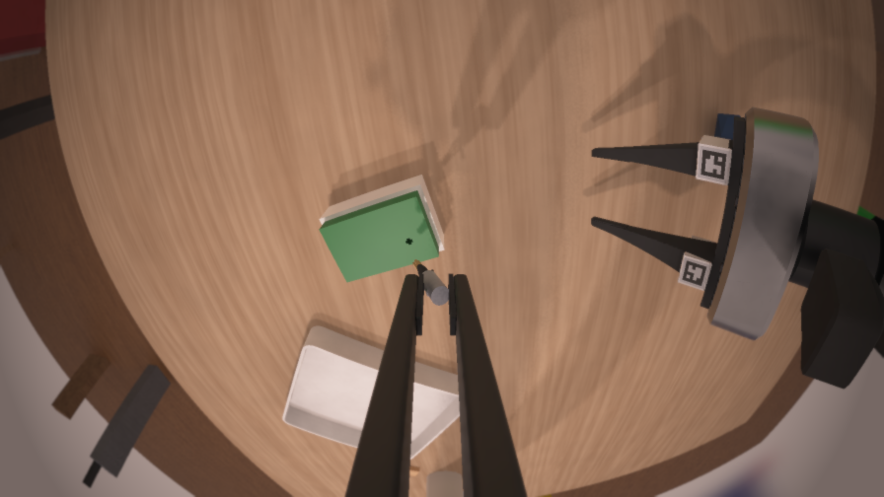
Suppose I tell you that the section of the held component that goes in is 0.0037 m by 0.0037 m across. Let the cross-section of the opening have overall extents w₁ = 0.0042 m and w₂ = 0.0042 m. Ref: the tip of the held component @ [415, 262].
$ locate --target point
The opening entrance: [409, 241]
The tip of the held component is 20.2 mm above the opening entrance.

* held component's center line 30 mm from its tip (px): [435, 289]
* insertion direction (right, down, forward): [0.00, -0.46, 0.89]
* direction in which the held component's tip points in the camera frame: [-0.34, -0.33, 0.88]
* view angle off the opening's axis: 28°
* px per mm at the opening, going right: 1.8
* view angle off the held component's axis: 29°
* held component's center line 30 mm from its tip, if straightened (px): [412, 297]
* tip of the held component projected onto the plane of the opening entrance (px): [417, 244]
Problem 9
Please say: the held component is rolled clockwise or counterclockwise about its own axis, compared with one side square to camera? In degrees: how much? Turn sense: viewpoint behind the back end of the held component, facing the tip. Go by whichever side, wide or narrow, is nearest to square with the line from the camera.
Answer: Unclear from this view: somewhere between 47° clockwise and 6° clockwise. A closer look or another angle would help.
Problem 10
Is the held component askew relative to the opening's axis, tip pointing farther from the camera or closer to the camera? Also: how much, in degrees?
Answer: farther, 10°
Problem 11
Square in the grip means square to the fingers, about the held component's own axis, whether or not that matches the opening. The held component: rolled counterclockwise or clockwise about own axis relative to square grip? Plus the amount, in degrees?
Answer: Hard to tell from this view: probably between 15° clockwise and 27° counterclockwise. I'd look again from closer, or from another side.
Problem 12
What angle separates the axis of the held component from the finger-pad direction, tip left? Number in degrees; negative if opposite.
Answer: 20
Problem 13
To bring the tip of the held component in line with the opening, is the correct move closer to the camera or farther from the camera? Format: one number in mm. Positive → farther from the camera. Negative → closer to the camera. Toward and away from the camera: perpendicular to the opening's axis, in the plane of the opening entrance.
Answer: -1.0
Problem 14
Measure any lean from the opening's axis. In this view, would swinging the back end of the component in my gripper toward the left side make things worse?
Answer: No
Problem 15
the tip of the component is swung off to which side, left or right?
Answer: left
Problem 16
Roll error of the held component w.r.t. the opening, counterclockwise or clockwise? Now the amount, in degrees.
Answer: Unclear from this view: probably between 14° clockwise and 27° counterclockwise. A closer look or another angle would help.
